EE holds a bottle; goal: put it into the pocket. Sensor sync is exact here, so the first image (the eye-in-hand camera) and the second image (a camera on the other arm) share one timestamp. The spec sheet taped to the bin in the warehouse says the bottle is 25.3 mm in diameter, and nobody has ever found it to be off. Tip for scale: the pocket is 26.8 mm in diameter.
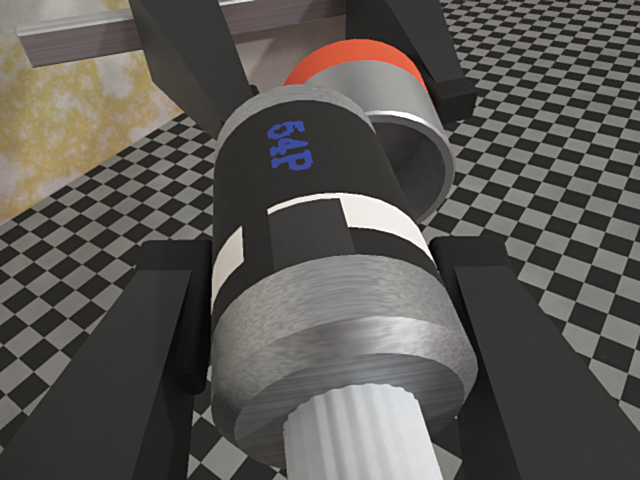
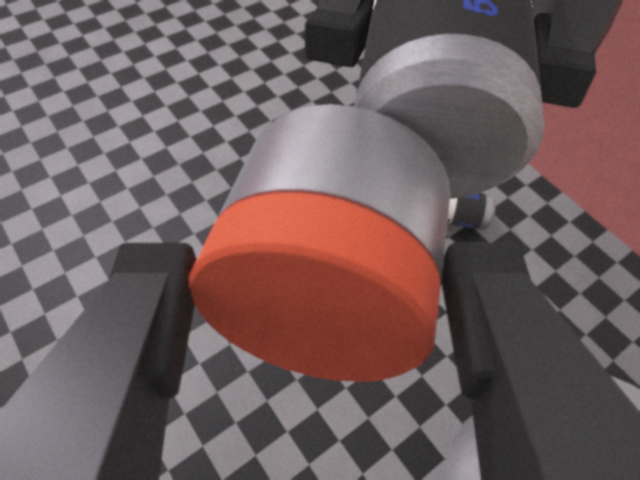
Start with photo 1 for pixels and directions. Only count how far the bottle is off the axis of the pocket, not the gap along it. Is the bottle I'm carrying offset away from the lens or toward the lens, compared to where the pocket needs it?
It's offset toward the lens.
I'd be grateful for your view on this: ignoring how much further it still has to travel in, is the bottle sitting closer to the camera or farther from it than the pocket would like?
closer
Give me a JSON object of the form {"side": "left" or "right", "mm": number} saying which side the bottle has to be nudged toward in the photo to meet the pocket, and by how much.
{"side": "right", "mm": 11}
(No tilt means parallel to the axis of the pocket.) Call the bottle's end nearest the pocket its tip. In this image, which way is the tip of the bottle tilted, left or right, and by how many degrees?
Left, 4.3 degrees
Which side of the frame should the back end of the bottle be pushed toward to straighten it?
Left
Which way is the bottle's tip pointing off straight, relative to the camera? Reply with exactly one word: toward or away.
away
